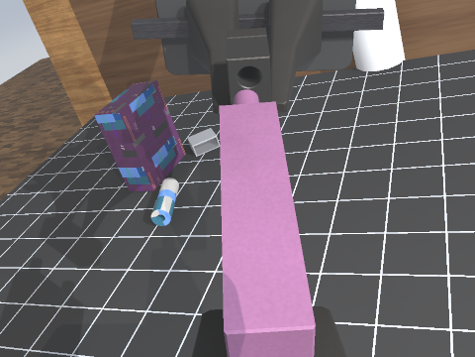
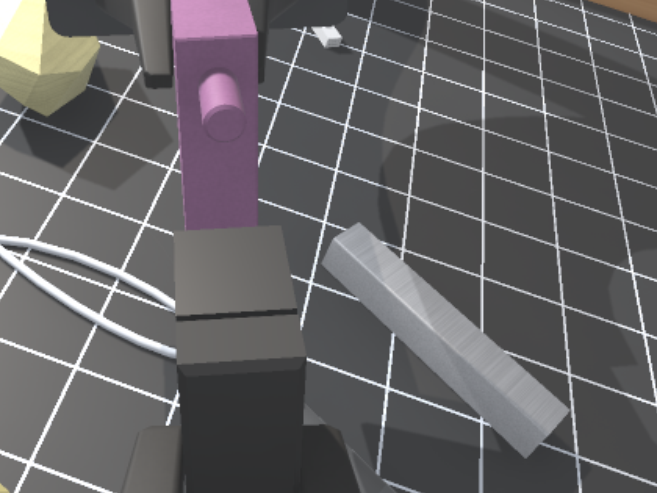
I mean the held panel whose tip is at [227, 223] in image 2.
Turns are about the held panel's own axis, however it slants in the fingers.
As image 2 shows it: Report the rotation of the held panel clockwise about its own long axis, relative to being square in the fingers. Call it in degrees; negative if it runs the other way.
0
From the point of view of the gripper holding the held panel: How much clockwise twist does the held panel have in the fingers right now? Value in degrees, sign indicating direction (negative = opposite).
0
